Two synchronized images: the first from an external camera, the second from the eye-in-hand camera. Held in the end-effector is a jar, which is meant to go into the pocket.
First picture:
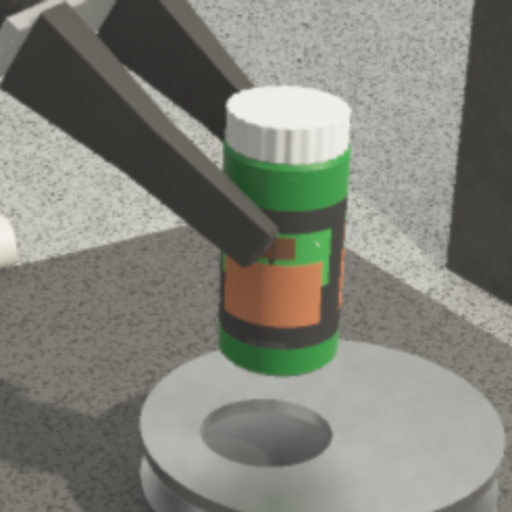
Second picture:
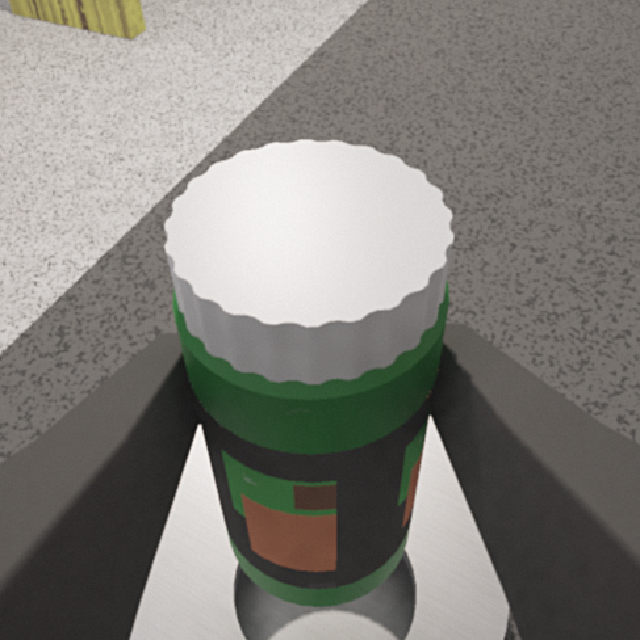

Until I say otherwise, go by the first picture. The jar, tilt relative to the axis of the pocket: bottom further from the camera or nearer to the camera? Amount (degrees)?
0 degrees
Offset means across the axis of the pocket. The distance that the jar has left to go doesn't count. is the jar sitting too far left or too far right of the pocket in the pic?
too far right
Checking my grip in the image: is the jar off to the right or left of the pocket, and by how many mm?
Right, 3 mm
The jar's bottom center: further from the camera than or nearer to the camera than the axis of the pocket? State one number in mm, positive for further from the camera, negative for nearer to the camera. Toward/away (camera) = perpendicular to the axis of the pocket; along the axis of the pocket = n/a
0
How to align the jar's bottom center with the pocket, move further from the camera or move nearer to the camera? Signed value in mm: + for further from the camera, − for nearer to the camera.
0
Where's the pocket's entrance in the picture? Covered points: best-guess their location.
(266, 431)
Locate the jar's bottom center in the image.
(277, 350)
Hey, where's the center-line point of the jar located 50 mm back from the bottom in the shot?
(283, 224)
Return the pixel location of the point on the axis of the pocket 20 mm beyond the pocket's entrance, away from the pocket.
(268, 385)
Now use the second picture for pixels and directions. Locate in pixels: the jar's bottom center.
(317, 515)
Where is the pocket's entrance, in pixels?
(324, 584)
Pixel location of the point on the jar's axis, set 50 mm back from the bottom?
(313, 393)
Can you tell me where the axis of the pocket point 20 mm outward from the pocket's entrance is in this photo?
(323, 553)
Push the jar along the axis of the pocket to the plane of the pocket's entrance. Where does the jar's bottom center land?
(320, 574)
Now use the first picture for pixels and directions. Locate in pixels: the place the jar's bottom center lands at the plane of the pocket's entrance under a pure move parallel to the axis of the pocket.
(274, 432)
